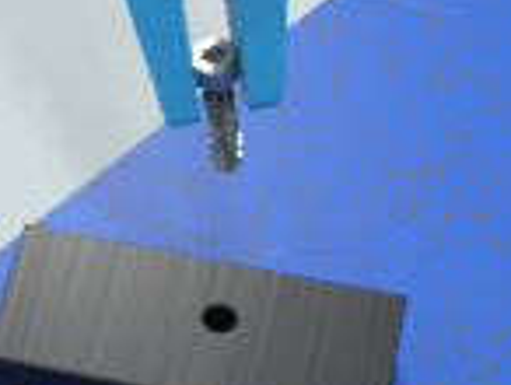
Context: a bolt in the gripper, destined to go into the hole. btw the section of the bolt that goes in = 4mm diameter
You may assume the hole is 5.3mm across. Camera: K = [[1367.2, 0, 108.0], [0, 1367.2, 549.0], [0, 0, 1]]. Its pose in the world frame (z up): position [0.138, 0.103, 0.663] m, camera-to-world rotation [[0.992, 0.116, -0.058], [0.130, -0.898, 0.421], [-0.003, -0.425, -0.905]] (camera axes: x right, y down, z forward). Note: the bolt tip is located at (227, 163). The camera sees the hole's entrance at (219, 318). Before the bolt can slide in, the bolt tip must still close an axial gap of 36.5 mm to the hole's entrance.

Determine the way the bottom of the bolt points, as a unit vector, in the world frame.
[0.16, 0.00, -0.99]
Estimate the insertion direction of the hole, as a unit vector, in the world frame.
[0.00, 0.00, -1.00]
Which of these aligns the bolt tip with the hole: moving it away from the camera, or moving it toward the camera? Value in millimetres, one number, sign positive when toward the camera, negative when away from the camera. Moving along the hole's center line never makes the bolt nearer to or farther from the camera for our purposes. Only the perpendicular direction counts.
0
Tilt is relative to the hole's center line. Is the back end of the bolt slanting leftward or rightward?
It slants leftward.
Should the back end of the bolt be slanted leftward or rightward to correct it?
It should be slanted rightward.
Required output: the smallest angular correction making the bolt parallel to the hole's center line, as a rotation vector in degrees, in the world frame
[0, 9, 0]
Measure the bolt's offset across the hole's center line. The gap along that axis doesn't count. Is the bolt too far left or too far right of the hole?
left
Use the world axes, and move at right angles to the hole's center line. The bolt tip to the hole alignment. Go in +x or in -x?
+x
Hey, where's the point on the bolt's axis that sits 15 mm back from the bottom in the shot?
(216, 80)
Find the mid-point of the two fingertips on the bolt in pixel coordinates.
(217, 89)
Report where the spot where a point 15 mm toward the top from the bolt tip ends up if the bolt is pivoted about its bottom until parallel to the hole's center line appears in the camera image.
(236, 81)
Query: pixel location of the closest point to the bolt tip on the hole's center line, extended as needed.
(238, 161)
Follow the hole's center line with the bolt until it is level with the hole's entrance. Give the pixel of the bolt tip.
(209, 319)
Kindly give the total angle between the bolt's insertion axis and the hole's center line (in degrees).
9.4 deg
